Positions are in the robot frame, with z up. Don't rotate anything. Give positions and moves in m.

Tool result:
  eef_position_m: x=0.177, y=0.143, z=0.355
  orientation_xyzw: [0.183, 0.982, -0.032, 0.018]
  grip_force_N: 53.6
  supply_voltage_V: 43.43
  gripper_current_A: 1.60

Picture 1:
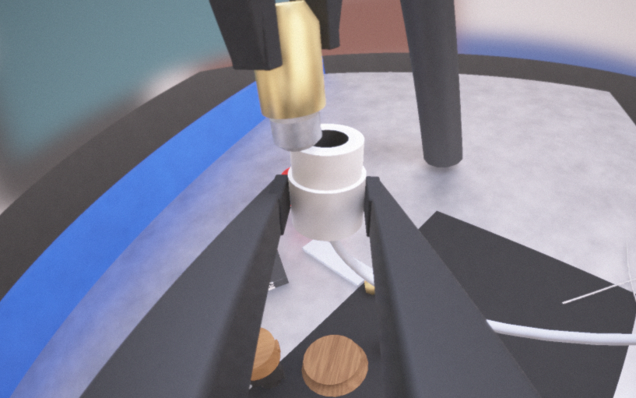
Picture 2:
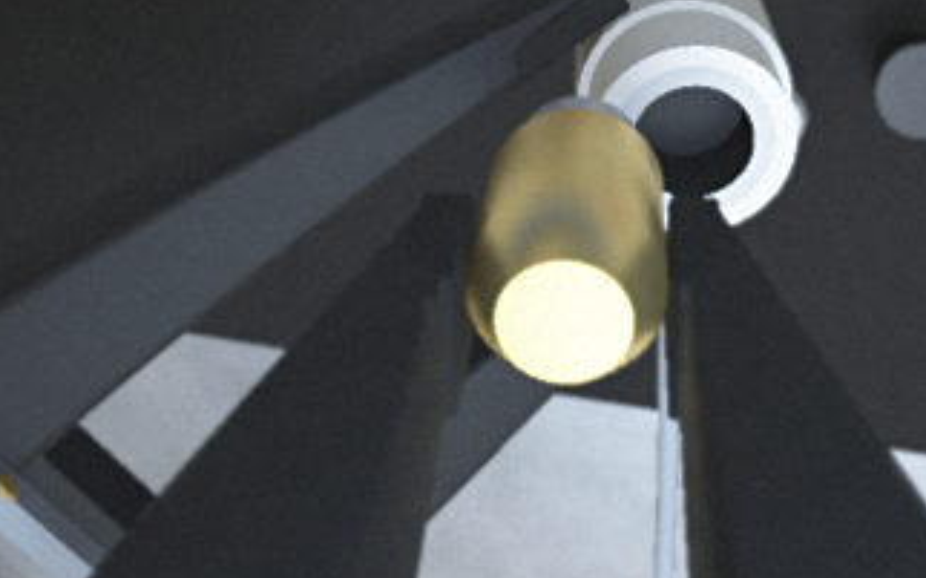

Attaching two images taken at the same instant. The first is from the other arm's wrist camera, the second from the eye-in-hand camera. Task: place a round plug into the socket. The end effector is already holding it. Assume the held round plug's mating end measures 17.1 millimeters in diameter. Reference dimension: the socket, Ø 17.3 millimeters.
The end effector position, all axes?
x=0.177, y=0.143, z=0.355
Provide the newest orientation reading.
[0.183, 0.982, -0.032, 0.018]
